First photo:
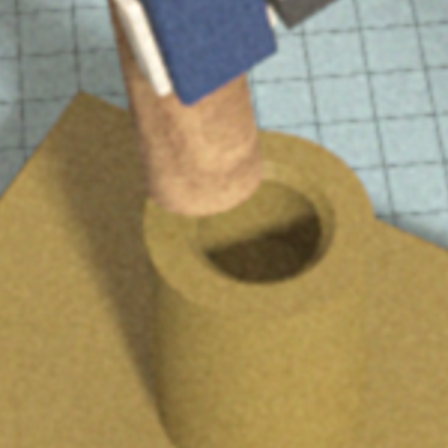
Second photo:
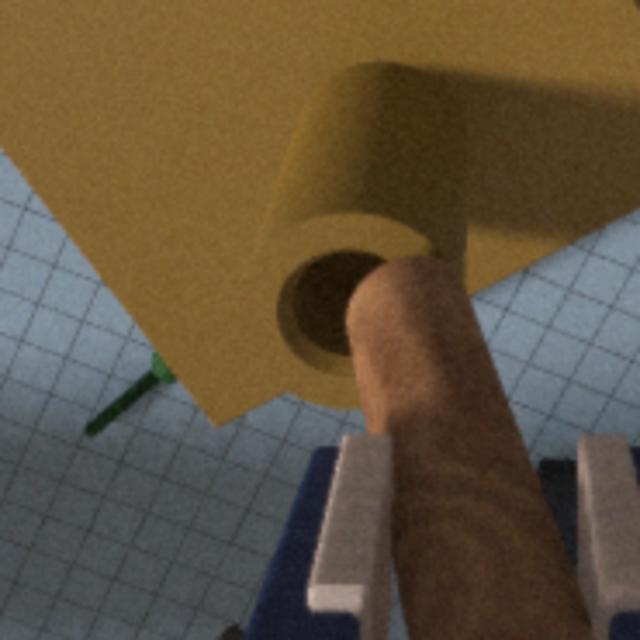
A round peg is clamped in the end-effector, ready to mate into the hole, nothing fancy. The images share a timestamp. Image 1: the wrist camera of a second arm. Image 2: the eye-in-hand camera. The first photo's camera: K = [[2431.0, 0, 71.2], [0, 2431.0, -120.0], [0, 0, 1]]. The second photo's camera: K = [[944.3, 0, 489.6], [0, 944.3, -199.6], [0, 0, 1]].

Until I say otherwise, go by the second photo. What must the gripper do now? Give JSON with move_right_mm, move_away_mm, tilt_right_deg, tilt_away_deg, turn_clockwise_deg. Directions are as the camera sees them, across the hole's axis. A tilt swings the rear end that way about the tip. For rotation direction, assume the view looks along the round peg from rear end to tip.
{"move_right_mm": -6.8, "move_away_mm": 4.5, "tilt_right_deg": -16, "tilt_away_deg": 2, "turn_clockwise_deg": 0}
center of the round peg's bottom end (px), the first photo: [204, 175]
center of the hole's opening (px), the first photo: [259, 221]
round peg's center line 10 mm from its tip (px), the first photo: [192, 112]
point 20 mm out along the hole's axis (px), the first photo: [258, 123]
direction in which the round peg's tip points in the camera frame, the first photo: [0.18, 0.83, 0.52]
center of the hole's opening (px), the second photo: [351, 313]
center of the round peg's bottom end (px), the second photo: [407, 309]
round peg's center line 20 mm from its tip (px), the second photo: [446, 447]
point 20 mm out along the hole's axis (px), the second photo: [326, 451]
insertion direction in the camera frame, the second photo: [-0.01, -0.20, 0.98]
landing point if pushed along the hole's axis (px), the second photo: [409, 289]
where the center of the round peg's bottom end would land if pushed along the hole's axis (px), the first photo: [204, 191]
